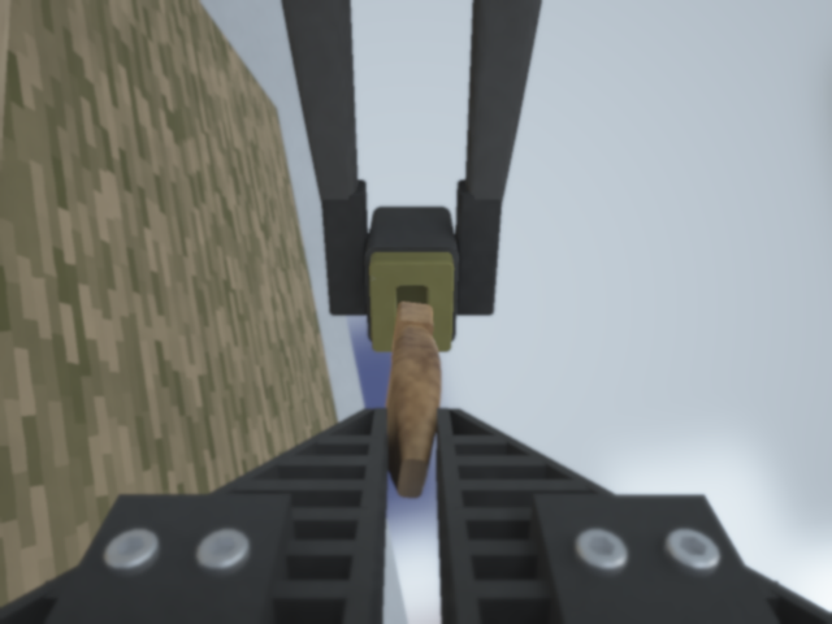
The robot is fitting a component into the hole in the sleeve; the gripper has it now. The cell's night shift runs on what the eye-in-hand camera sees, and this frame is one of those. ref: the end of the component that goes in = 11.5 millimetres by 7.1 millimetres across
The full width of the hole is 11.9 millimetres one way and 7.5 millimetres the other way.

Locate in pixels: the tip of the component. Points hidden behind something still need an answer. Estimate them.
(412, 326)

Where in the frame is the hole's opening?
(411, 309)

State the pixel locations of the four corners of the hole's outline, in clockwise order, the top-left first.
(395, 286), (427, 286), (427, 331), (396, 331)

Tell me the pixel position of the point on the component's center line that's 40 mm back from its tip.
(412, 450)

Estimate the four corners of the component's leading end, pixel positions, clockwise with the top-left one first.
(399, 301), (432, 305), (424, 351), (392, 347)

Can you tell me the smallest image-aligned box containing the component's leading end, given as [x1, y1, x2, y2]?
[392, 301, 432, 351]

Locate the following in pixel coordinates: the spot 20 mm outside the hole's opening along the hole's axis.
(411, 351)

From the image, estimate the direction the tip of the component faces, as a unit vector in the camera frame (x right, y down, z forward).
[0.00, -0.44, 0.90]

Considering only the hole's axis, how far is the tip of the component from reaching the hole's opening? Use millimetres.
20.9 mm

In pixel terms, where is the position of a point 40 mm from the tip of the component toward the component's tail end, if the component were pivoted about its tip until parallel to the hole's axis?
(412, 450)

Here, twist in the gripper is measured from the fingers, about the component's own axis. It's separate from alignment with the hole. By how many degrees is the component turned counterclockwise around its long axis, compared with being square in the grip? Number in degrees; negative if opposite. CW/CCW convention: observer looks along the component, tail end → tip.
-7.8

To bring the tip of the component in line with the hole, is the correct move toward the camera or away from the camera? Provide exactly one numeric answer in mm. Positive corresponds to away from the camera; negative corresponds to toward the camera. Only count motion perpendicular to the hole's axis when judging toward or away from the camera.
6.3

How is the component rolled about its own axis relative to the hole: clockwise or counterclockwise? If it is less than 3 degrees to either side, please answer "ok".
clockwise

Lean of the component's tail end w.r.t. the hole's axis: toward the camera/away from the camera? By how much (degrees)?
0.0 degrees

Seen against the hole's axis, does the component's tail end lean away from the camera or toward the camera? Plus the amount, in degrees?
0.0 degrees

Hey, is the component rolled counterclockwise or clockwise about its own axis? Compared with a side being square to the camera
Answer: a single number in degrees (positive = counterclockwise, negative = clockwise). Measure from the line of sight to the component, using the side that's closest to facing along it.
-7.8
